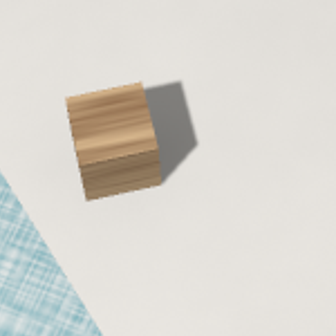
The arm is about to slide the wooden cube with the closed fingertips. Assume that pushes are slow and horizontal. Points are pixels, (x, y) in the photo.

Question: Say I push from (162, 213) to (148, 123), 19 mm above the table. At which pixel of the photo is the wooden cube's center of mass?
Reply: (113, 141)

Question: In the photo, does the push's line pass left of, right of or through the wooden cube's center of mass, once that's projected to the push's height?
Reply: Right of it

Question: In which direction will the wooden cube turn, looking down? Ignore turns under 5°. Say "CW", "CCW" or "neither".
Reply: CCW
